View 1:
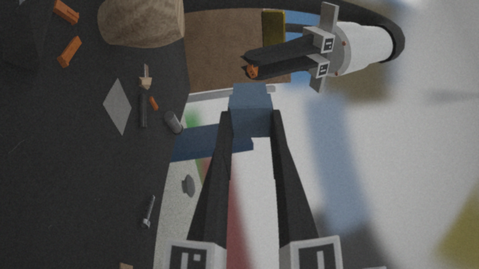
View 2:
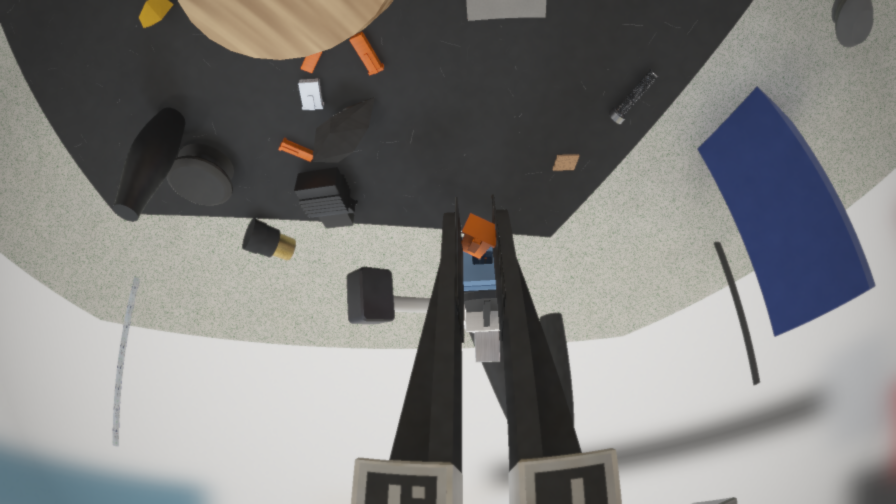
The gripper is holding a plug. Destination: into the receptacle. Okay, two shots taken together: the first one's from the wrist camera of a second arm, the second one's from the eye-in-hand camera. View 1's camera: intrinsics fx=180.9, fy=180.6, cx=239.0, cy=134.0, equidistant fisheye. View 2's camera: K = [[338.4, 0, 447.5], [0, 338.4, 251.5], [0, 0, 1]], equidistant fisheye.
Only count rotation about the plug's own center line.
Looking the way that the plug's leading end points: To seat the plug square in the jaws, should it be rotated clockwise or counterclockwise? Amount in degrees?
27° counterclockwise
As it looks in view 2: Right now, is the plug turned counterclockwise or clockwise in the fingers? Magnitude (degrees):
27° clockwise
